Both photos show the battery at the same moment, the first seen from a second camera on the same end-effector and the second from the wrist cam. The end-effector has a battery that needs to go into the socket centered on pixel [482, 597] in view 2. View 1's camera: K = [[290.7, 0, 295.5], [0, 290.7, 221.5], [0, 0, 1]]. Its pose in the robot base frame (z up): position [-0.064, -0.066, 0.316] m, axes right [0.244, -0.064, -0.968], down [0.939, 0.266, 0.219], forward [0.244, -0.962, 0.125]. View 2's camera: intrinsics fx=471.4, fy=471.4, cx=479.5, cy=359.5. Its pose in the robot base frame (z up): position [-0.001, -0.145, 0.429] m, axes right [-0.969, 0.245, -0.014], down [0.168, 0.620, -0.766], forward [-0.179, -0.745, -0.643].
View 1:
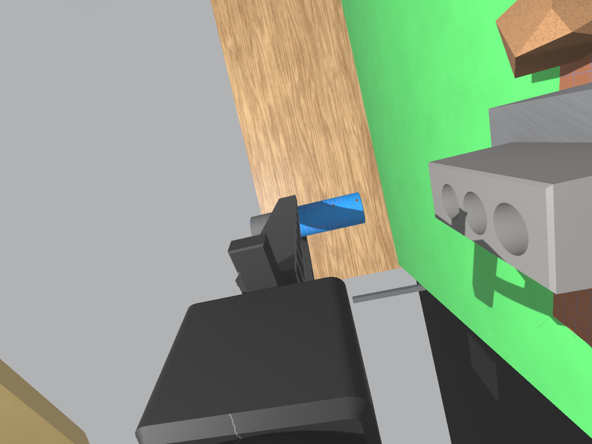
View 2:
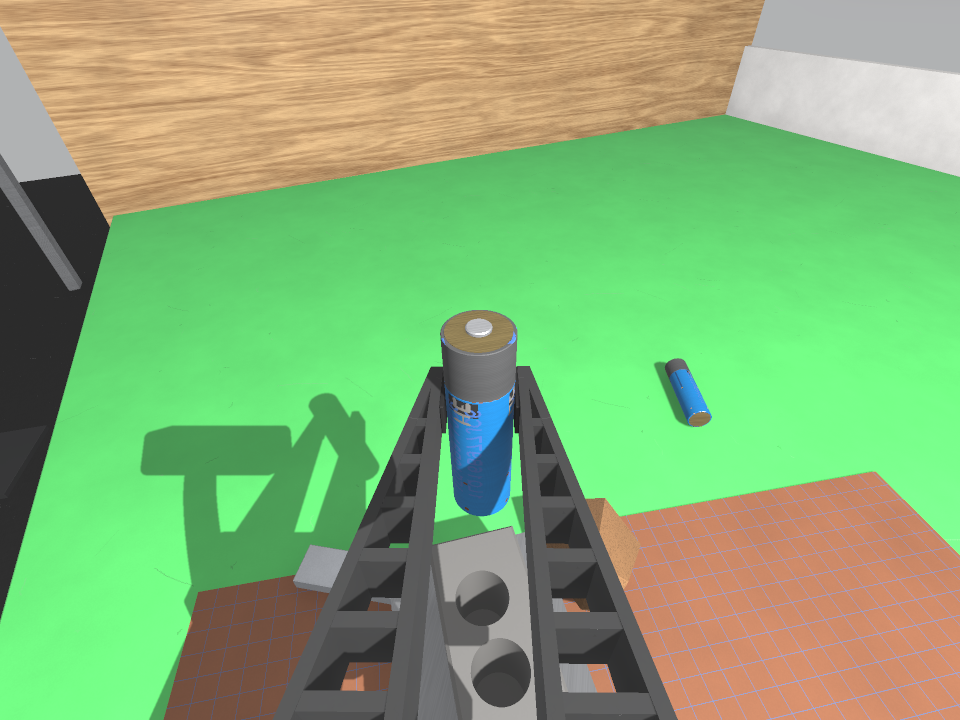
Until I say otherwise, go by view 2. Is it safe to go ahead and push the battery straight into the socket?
Not yet. Move the battery 1 mm to the left and 15 mm nearer to the camera. Then push it straight in.
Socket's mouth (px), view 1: (450, 202)
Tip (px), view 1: (361, 207)
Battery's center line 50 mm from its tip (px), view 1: (278, 226)
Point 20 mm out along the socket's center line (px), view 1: (410, 211)
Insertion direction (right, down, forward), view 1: [0.97, -0.22, -0.13]
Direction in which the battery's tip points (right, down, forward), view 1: [0.97, -0.22, -0.13]
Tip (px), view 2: (481, 491)
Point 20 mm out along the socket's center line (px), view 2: (481, 570)
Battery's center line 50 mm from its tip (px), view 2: (479, 377)
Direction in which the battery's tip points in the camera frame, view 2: [0.01, 0.77, 0.64]
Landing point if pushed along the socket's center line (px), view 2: (483, 557)
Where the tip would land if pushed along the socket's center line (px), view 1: (437, 190)
